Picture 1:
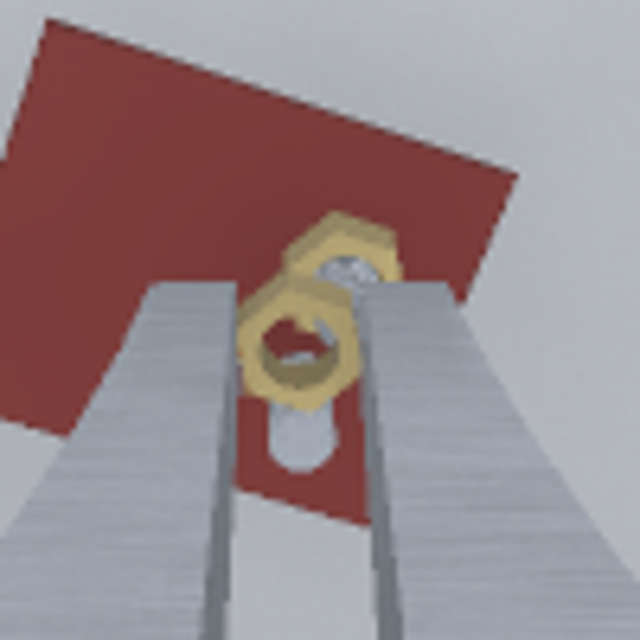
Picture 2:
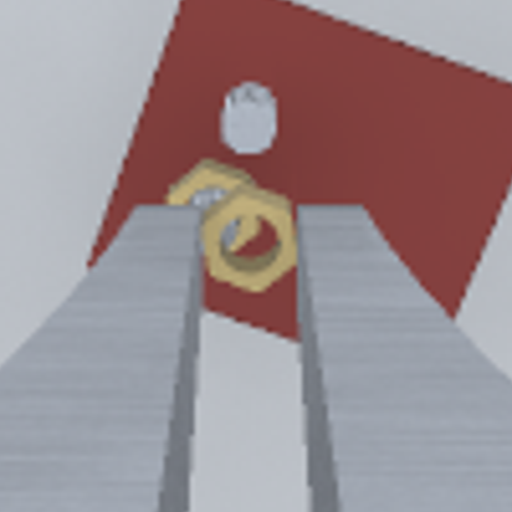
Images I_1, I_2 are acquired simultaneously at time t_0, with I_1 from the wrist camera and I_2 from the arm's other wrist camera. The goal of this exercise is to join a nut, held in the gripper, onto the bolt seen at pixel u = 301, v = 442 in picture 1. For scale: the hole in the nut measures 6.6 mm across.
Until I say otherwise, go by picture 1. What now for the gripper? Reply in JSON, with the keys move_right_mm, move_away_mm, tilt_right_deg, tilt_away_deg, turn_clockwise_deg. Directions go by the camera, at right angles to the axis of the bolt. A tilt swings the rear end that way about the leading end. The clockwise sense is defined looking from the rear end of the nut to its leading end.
{"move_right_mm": -0.2, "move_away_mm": 11.1, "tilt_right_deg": 1, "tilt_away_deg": 2, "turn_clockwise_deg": 0}
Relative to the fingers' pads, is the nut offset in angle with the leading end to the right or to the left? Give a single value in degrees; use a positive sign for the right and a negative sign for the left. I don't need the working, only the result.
0.0
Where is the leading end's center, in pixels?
(299, 327)
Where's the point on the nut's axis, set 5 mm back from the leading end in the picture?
(299, 351)
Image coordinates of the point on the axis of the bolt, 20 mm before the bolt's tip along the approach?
(306, 570)
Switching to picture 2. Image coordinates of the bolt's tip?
(248, 129)
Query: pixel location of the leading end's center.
(249, 229)
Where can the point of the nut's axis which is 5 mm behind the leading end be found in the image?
(249, 244)
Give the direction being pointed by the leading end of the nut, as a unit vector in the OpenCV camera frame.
[0.00, -0.30, 0.95]
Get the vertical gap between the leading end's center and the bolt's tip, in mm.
0.4 mm
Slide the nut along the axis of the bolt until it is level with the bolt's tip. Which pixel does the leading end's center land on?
(249, 228)
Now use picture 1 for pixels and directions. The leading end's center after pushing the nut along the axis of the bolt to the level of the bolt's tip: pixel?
(299, 325)
